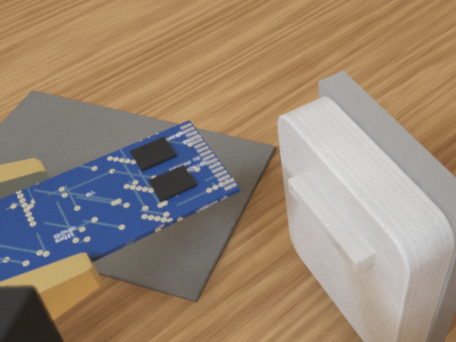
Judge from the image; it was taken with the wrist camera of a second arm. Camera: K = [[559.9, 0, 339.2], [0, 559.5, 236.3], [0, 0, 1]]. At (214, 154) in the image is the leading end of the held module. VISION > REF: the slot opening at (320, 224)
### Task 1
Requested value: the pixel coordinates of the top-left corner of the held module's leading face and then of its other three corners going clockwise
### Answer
(189, 119), (240, 187), (241, 191), (190, 123)
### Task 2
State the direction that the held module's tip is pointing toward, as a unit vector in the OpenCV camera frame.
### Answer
[0.83, -0.45, 0.33]
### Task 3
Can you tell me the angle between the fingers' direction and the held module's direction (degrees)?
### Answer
0°
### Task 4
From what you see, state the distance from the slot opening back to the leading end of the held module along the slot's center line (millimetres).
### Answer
17.3 mm
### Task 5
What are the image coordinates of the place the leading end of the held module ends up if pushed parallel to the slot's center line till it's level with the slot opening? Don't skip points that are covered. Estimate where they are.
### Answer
(263, 131)
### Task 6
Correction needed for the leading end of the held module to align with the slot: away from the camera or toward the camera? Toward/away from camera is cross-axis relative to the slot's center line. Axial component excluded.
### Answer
Toward
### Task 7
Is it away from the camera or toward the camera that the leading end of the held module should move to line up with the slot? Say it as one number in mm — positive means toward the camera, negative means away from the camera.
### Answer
+9.7
